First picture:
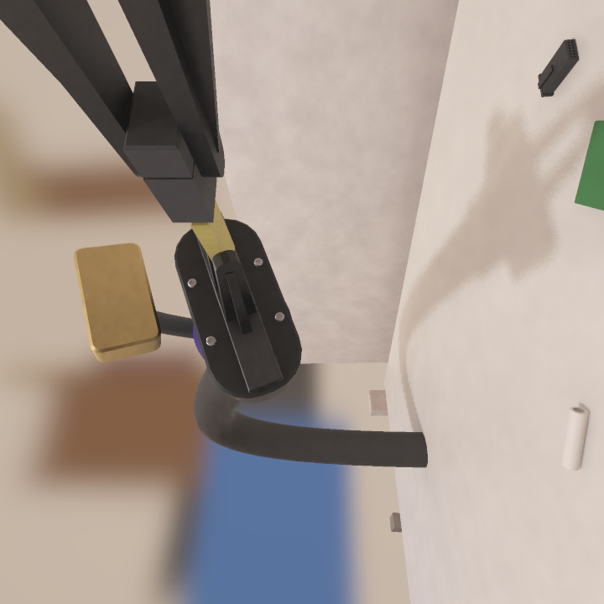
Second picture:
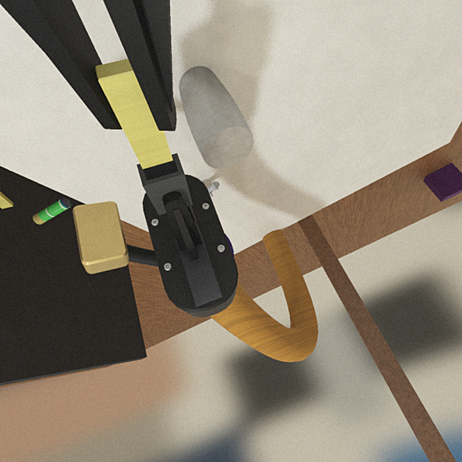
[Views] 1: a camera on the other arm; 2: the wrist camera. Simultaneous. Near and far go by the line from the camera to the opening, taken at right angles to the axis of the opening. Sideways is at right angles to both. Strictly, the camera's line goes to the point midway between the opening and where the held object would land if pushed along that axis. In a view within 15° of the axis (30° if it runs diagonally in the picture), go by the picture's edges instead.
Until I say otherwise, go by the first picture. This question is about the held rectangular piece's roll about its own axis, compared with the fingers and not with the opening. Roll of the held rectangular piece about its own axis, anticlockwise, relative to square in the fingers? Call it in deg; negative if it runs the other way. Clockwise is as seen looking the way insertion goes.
21.5
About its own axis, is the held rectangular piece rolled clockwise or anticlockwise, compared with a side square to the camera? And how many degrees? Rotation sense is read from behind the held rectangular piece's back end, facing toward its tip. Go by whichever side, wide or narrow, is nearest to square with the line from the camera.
anticlockwise, 27.7°
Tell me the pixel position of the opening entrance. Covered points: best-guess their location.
(195, 194)
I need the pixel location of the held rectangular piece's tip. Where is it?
(201, 208)
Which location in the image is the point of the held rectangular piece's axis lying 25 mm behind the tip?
(219, 244)
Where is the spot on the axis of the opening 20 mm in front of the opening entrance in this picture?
(212, 229)
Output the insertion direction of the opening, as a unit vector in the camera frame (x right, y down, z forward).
[0.00, -0.29, -0.96]
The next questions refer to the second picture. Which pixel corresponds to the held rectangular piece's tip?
(156, 159)
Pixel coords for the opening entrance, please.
(160, 169)
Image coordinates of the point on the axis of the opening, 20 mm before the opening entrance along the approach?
(147, 136)
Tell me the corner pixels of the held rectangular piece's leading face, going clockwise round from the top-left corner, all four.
(139, 158), (169, 150), (173, 160), (143, 169)
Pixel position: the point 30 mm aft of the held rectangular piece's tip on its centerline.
(131, 96)
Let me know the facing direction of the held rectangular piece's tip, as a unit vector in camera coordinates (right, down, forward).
[-0.01, 0.37, 0.93]
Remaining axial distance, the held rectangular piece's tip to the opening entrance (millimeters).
7 mm
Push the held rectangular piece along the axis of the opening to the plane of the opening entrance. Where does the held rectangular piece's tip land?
(160, 169)
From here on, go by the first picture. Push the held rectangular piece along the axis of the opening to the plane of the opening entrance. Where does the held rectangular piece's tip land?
(194, 194)
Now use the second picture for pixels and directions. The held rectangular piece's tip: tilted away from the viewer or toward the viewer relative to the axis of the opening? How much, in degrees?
toward, 0.1°
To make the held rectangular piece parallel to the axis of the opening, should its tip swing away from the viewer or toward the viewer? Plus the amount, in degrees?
away, 0.1°
